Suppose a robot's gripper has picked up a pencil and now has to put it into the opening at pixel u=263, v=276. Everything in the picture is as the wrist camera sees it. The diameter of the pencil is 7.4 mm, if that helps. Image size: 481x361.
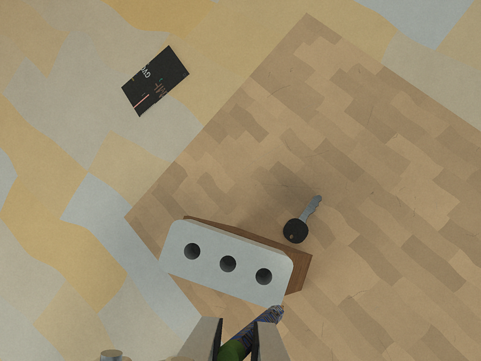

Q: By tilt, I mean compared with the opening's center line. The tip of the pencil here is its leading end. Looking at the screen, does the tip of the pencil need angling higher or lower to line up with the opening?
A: Higher
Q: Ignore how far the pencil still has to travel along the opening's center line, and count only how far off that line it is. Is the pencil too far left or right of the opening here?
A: right
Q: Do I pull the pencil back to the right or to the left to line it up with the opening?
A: left
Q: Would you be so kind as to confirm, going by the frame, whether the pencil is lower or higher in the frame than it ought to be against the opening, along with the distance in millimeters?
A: Lower, 12 mm
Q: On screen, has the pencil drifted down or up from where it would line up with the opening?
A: Down
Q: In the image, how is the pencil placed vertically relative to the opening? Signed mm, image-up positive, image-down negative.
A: -12 mm
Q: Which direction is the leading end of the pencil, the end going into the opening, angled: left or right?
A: right
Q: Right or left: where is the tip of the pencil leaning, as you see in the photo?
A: right
